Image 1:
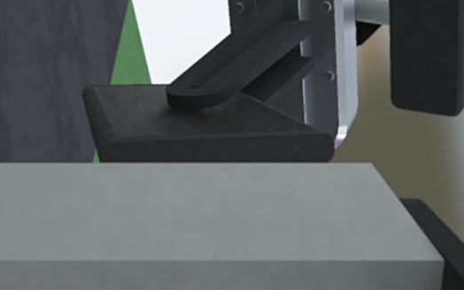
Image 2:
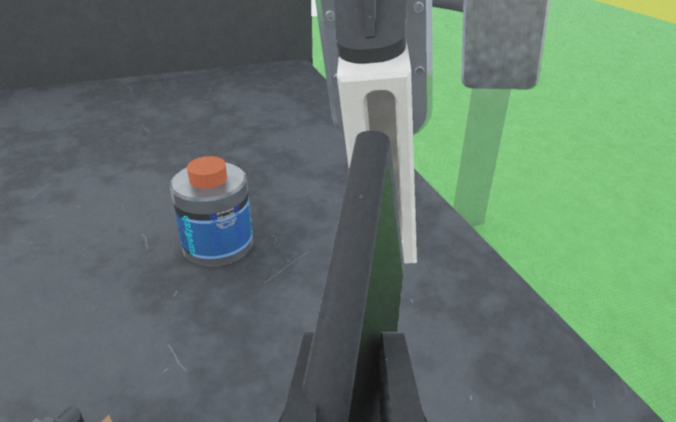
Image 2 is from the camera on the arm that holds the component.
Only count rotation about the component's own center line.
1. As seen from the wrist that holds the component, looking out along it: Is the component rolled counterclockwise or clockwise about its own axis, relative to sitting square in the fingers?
counterclockwise
